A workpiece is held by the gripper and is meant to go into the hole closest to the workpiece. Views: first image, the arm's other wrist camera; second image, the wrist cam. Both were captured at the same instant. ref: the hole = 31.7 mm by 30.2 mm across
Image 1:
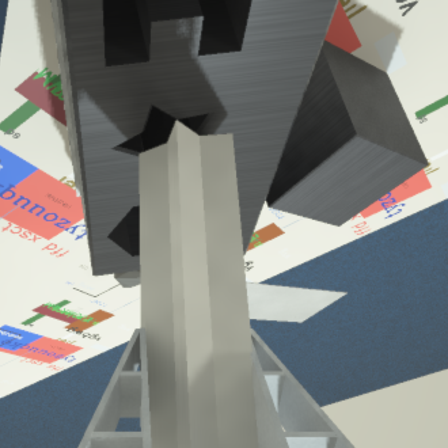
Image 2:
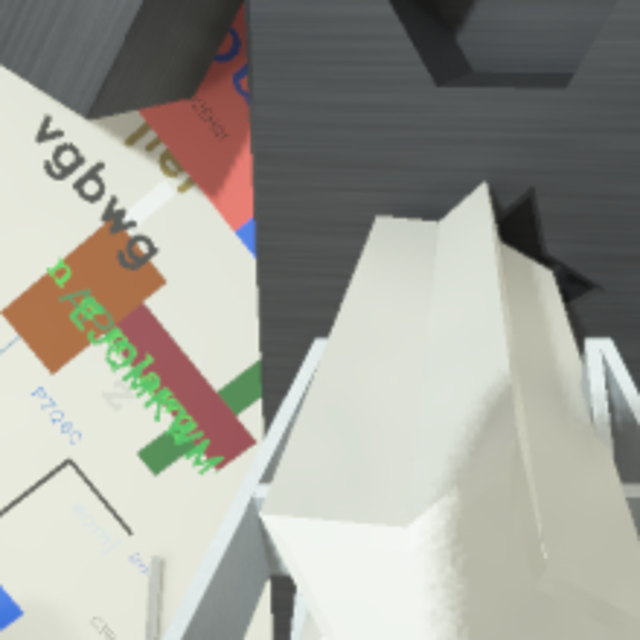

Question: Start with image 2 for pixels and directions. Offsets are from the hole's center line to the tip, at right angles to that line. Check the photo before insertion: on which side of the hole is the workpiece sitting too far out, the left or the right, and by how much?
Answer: The left, 7.2 mm
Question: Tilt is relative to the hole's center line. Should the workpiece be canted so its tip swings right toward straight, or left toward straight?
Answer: Right
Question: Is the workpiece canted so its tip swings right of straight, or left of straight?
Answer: Left
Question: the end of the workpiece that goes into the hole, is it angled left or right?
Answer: left
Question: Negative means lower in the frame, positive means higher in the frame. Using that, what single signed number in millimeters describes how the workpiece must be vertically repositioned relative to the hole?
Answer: -3.1 mm
